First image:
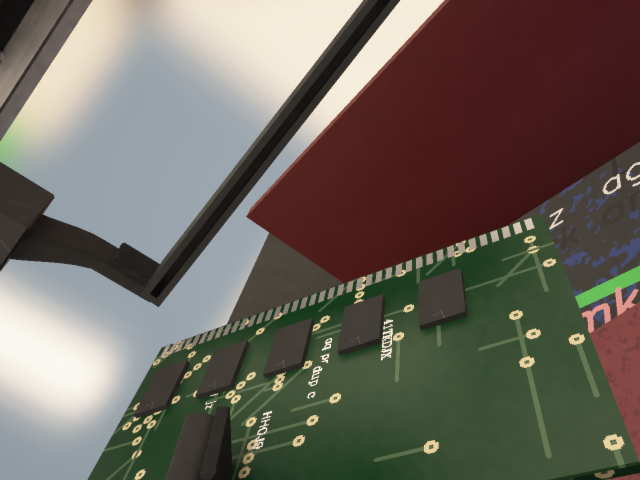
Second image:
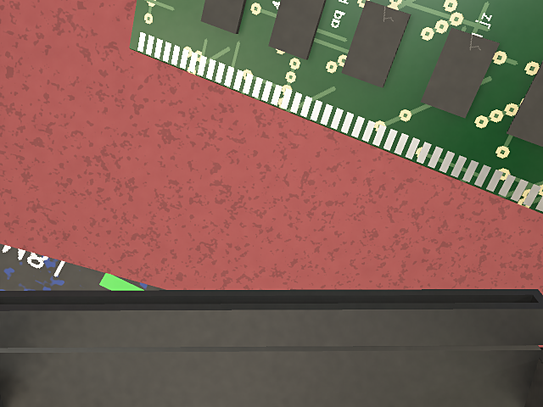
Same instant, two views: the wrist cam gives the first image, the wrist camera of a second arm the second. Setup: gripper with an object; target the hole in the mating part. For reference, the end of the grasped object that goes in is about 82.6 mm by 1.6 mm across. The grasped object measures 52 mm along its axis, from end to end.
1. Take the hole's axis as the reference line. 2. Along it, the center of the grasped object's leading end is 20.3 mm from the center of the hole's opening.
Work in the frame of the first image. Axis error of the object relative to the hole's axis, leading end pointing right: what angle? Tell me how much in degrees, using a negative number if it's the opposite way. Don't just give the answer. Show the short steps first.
Leading end at (331, 291)
30 mm back along its center line: (306, 404)
If it were straight, that would be at (341, 370)
The difference has a component of 34.1 px left
At about 6.69 px/mm, that's 34.1 / 6.69 = 5.1 mm
Its tail end leans asin(5.1 / 30) = 10° that way, so its leading end points right
So: 10
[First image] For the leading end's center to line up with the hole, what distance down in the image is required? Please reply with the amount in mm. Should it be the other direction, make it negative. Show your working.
Leading end at (331, 291), hole at (262, 155)
Gap along the axis ≈ 20.3 mm
Pushed straight in, it lands at (326, 256)
Its miss has a component of 100.7 px down in the image
Scale that way ≈ 4.38 px/mm
Offset = 100.7 / 4.38 = 23.0 mm
So: -23.0
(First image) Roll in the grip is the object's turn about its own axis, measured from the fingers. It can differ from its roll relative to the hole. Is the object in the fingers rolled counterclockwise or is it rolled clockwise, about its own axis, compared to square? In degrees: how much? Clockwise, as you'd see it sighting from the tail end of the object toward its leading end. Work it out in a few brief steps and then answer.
Across its leading end, its midline runs from (170, 347) to (532, 220)
Square in the fingers, that would run from (137, 272) to (539, 310)
So it's rolled about 29° counterclockwise
So: counterclockwise, 29 degrees
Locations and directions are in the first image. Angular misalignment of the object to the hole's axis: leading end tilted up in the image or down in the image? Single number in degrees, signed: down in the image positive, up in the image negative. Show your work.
Leading end at (331, 291)
30 mm back along its center line: (306, 404)
If it were straight, that would be at (341, 370)
The difference has a component of 36.9 px down in the image
At about 5.86 px/mm, that's 36.9 / 5.86 = 6.3 mm
Its tail end leans asin(6.3 / 30) = 12° that way, so its leading end points up in the image
So: -12
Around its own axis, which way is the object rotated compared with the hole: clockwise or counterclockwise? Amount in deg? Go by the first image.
clockwise, 24 degrees
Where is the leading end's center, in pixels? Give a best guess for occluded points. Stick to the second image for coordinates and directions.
(317, 122)
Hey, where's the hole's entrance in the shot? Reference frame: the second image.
(266, 299)
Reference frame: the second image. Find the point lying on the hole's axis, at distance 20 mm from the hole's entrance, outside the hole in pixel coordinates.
(266, 179)
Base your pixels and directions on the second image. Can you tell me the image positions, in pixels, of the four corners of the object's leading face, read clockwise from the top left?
(136, 52), (141, 51), (537, 209), (538, 212)
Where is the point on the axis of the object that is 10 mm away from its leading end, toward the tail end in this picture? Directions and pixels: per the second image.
(335, 68)
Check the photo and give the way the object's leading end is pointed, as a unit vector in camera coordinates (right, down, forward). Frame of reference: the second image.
[-0.28, 0.87, 0.41]
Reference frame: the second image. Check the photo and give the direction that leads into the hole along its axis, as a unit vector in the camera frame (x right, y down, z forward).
[-0.01, 0.90, 0.43]
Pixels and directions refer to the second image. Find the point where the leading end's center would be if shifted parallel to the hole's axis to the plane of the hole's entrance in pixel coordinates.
(313, 221)
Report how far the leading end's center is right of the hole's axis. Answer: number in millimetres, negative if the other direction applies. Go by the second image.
7.7
